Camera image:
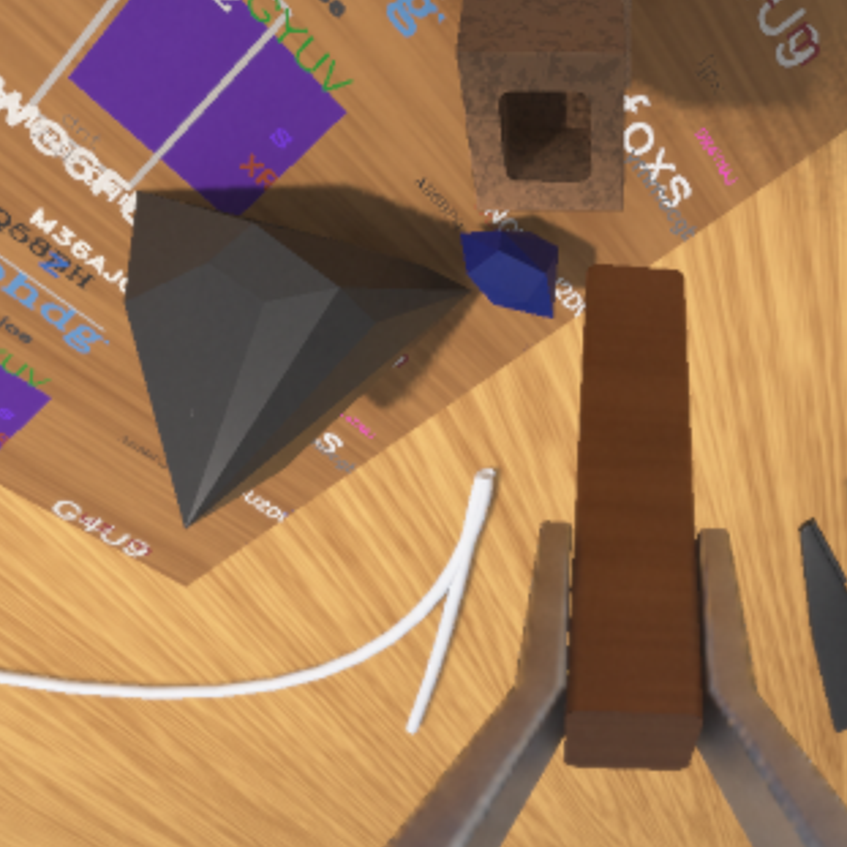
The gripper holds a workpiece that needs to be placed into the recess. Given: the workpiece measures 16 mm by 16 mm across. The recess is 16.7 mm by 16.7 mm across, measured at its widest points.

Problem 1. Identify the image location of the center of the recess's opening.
(546, 138)
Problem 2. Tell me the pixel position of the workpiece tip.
(632, 308)
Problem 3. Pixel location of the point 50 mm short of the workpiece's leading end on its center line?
(631, 547)
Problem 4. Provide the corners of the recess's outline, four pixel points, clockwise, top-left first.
(496, 91), (590, 91), (592, 181), (506, 181)
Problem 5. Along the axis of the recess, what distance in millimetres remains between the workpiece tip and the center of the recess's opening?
43.4 mm
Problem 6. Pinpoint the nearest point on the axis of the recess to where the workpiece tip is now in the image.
(542, 289)
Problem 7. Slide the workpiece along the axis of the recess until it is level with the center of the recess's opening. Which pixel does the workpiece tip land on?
(624, 159)
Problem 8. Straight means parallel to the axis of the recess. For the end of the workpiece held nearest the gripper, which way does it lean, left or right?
left
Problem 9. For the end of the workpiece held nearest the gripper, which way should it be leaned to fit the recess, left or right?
right
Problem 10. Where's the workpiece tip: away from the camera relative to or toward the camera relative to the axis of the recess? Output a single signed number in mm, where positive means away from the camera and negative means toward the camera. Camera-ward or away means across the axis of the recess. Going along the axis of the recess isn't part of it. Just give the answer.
3.6
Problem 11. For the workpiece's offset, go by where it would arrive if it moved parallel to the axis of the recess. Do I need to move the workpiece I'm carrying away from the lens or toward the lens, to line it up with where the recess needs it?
I need to move it toward the lens.
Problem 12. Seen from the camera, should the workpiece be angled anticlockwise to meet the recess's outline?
Yes
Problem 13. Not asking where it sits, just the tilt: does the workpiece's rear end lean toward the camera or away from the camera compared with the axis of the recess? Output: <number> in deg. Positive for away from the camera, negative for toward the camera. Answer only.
0
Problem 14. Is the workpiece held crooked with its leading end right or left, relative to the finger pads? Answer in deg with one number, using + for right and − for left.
1
